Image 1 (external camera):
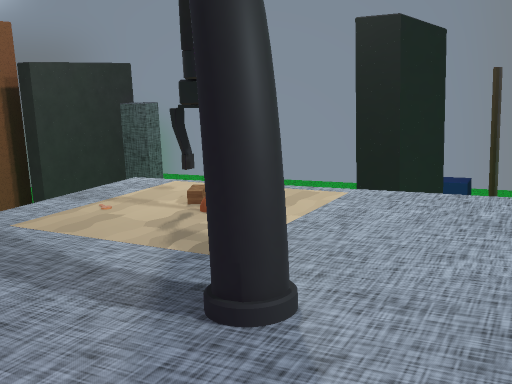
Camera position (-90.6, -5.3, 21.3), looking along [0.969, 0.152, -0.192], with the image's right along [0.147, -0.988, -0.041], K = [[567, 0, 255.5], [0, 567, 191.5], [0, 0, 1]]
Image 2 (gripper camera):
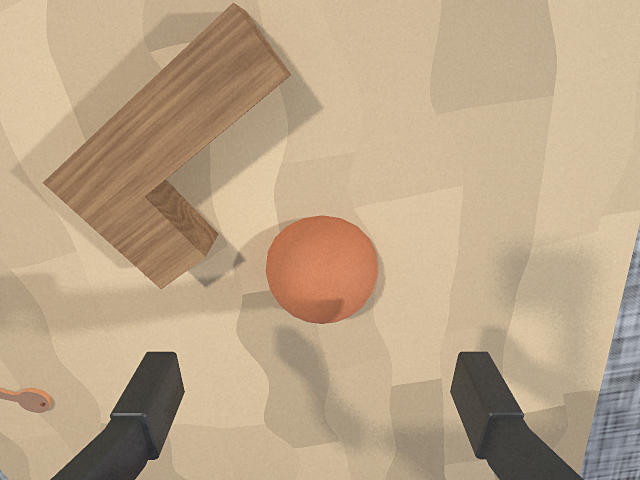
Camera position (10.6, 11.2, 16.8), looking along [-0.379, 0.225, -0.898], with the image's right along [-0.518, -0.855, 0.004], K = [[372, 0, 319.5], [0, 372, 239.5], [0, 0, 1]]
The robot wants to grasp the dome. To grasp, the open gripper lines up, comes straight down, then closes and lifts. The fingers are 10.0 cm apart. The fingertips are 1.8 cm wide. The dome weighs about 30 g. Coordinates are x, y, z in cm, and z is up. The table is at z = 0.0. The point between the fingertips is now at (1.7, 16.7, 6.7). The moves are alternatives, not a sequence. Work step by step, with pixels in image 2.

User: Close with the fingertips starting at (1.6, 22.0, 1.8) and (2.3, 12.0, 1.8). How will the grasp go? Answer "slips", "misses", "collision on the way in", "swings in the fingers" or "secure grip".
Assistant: Open fingertips: (230, 342) and (398, 241)
Their height above the table: 1.8 cm
Way in: clear.
The fingers overlap it by 1.1 cm from their tips.
They meet a corner or a slope.
That's too steep for friction to hold.
Answer: slips

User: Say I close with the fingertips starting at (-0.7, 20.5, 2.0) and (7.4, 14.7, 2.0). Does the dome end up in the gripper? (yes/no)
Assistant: Open fingertips: (278, 362) and (286, 178)
Their height above the table: 2.0 cm
Way in: clear.
The fingers overlap it by 0.7 cm from their tips.
They meet a corner or a slope.
That's too steep for friction to hold.
Answer: no

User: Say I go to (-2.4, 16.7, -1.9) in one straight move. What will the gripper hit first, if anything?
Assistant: Path of the gripper's tip: (317, 372) to (351, 309)
Height above the table: 6.7 cm to -1.9 cm
After 7.4 cm, a finger hits the table at (438, 305).
Answer: The table
